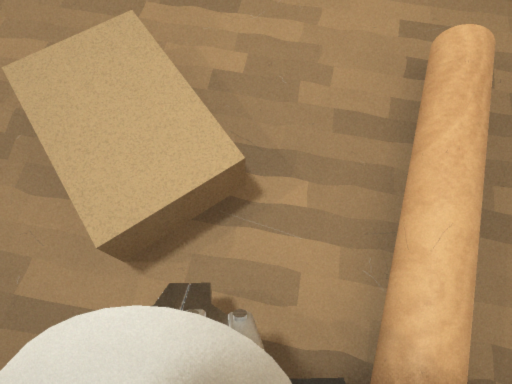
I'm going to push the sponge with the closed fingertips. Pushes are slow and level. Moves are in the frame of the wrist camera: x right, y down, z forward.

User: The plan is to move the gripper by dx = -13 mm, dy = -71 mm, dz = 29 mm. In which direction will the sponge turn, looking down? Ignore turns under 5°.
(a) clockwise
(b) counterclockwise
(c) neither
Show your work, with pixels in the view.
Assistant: The push goes from (191, 306) to (174, 137).
In the view, it goes mostly up.
The center of mass is at (128, 128).
The push's line passes right of the center of mass.
Pushing up, right of the center of mass, turns it counterclockwise.
Answer: b

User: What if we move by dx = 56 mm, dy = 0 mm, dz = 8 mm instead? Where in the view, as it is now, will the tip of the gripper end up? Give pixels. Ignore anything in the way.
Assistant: (328, 300)

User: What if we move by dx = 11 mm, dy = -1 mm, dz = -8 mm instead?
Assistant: (217, 310)
